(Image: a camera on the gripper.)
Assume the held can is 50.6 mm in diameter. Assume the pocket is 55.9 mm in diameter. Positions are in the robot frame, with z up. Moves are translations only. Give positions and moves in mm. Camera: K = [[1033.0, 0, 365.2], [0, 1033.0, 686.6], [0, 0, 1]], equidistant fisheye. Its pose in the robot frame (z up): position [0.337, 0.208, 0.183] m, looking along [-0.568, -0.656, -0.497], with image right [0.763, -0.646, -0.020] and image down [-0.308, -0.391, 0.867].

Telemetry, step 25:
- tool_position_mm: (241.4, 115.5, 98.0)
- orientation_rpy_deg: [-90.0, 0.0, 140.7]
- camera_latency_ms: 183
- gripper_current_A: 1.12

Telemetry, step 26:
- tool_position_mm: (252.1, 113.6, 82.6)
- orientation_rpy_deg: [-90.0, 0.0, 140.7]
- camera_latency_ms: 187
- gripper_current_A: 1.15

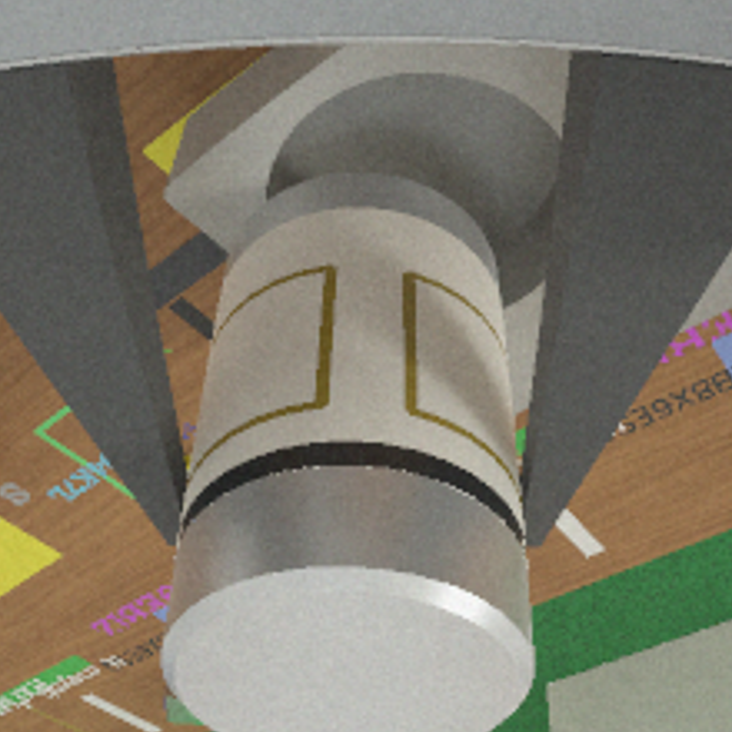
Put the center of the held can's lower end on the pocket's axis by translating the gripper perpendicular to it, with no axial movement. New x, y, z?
(270.9, 118.8, 82.6)
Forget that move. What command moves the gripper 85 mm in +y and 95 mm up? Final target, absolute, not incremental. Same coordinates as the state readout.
(252.1, 198.6, 177.6)
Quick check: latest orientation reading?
[-90.0, 0.0, 140.7]
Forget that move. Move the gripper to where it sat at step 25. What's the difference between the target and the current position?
(-10.7, 1.9, 15.4)
